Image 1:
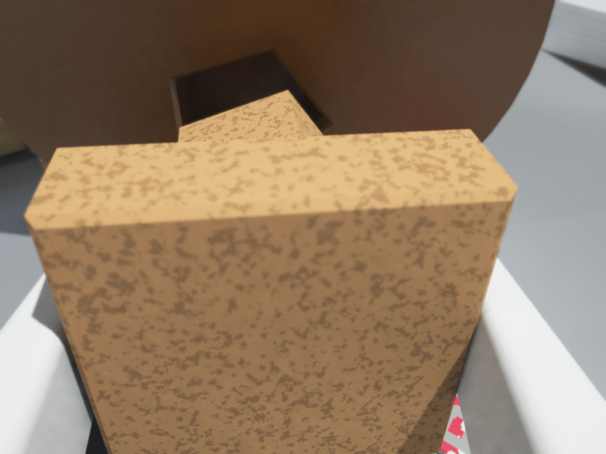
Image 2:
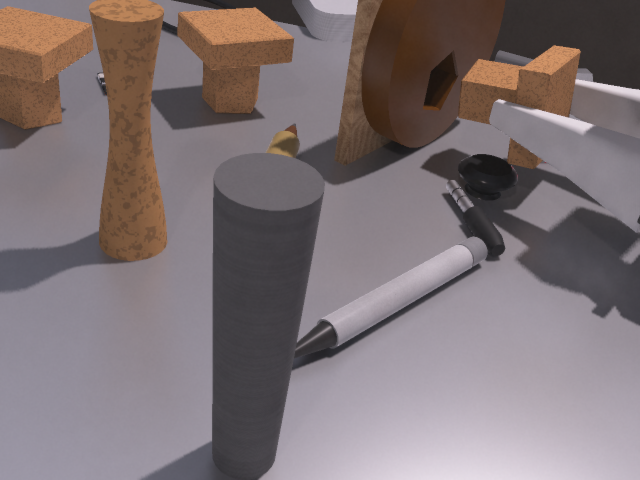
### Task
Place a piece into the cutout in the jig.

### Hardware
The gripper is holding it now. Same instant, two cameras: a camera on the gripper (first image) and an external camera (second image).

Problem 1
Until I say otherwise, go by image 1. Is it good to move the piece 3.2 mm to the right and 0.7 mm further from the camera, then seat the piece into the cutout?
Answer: No. That move goes the wrong way. Swing the piece's rear end 4.5 degrees to the left and 8.9 degrees further from the camera, pivoting on its leading end. Move the piece 3.2 mm to the left and 0.7 mm further from the camera. Then guide it straight in.
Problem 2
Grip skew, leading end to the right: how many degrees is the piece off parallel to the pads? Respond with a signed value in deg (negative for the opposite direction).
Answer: -5.1
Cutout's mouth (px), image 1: (247, 124)
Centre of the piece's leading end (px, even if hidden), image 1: (259, 169)
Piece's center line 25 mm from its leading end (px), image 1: (269, 246)
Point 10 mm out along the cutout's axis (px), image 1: (245, 151)
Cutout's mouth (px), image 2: (441, 83)
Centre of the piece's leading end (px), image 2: (469, 91)
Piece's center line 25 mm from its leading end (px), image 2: (512, 99)
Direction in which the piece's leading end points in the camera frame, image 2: [-0.83, -0.27, 0.48]
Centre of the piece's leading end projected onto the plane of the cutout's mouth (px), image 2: (444, 81)
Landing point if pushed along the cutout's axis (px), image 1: (261, 122)
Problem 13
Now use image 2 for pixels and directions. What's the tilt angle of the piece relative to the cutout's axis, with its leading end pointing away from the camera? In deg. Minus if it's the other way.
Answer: -1.3
